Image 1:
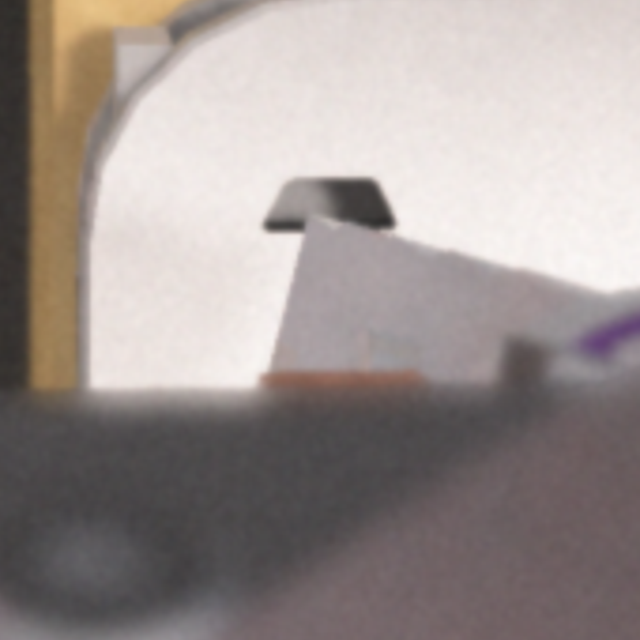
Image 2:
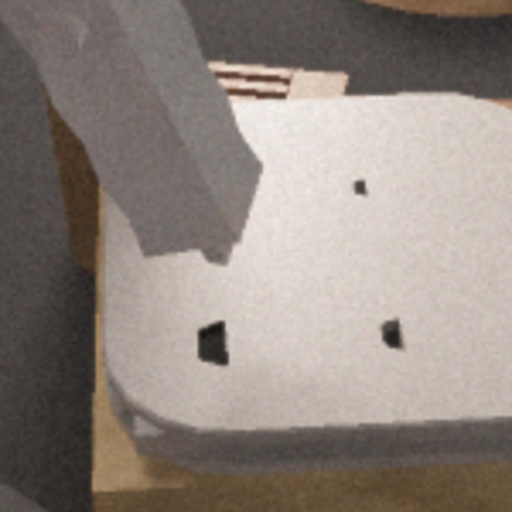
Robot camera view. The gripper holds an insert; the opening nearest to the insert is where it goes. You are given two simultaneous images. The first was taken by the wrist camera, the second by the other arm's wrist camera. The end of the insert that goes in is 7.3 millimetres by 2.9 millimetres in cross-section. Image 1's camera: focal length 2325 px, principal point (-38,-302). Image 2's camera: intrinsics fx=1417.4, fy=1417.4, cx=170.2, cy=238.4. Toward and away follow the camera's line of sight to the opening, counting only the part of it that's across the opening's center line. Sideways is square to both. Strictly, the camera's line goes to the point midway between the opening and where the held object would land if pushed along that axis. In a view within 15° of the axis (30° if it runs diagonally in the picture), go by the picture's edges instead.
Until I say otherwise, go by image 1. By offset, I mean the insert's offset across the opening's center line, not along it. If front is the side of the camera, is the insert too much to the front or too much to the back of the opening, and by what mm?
Too much to the back, 1.4 mm.
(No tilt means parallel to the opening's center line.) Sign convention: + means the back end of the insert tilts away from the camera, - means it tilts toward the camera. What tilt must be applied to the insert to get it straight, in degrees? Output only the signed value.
+20
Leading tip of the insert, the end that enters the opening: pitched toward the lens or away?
Away
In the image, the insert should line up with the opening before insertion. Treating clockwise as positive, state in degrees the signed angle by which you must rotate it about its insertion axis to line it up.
-17°
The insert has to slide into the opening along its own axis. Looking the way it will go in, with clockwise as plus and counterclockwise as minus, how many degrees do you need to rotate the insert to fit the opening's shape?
-17°
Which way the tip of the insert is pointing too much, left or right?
It points too much to the left.
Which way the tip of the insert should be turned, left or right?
It should be turned to the right.
